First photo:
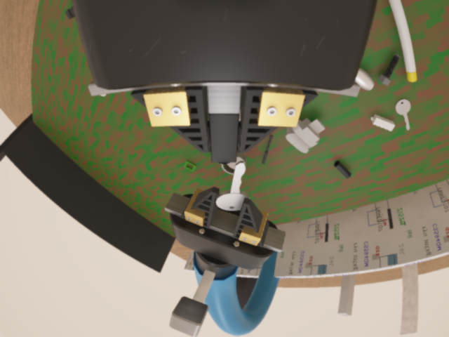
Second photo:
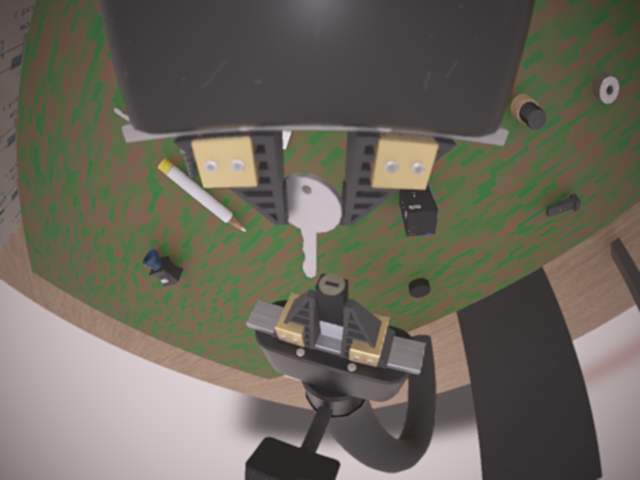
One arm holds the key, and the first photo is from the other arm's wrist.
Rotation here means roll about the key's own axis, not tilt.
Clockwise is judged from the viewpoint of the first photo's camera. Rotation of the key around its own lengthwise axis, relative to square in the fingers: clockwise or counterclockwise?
counterclockwise
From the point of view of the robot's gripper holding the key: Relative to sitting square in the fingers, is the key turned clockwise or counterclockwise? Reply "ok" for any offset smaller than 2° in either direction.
clockwise
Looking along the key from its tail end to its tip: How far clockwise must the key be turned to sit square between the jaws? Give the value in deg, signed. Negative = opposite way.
-20
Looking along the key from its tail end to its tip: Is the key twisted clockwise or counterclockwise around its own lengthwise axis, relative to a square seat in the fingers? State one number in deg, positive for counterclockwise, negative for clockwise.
-20
